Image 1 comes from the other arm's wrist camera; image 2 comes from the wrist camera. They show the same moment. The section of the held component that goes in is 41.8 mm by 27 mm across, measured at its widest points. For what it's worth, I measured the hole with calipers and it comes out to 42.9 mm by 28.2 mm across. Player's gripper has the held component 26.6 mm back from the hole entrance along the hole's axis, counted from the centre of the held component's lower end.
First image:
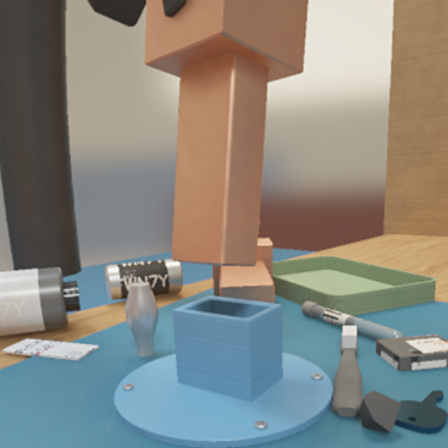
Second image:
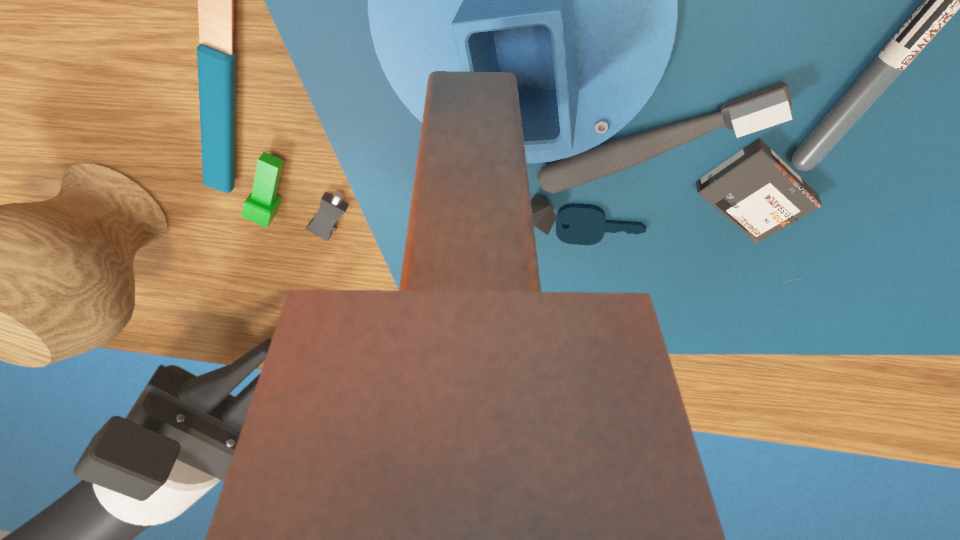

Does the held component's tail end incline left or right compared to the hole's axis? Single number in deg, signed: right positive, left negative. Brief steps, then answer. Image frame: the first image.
Tip at [213, 264]
50 mm back along its center line: [218, 169]
If it were straight, that would be at [208, 168]
The difference has a component of 9.8 px right
At about 1.92 px/mm, that's 9.8 / 1.92 = 5.1 mm
Its tail end leans asin(5.1 / 50) = 6° that way, so its tip points left
So: 6
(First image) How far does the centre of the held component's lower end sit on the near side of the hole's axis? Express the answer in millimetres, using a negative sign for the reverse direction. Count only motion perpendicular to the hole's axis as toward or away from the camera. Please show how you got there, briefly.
The first image: tip at [213, 264], hole at [227, 306]
The second image: tip at [472, 131], hole at [515, 90]
Let g be the gap along the axis, d the offset away from the first image's camera, and s the offset to the right in the first image
s ≈ -6.7 mm
In the first image it looks 23.4 mm out along the axis: 0.97 g + 0.26 d = 23.4
In the second image it looks 16.0 mm out along the axis: 0.48 g - 0.74 d + 0.47 s = 16.0
Solving: g = 26.5 mm, d = -8.7 mm
So: 8.7
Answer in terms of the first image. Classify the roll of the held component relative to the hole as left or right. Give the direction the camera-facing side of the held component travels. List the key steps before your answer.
Across its tip, its midline runs from [195, 263] to [229, 264]
Matched to the hole, that would run from [199, 263] to [225, 264]
So it's rolled about 12° left
So: left
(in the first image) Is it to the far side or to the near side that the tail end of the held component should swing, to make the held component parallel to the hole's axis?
near side
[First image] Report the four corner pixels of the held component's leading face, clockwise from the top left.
[172, 261], [205, 262], [255, 266], [221, 265]
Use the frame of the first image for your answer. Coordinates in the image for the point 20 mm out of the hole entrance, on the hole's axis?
[225, 272]
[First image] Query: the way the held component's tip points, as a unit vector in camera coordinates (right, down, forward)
[-0.06, 0.99, 0.11]
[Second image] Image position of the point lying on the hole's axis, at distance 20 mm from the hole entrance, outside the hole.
[508, 120]
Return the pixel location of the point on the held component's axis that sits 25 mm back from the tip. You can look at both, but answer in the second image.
[471, 175]
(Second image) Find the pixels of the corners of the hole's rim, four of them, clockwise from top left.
[465, 34], [549, 25], [560, 140], [487, 145]
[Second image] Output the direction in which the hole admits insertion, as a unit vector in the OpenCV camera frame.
[0.17, -0.71, 0.69]
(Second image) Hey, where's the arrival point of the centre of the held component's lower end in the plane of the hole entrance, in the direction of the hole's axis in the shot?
[485, 92]
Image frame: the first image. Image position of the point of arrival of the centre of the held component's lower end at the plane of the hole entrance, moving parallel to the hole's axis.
[215, 311]
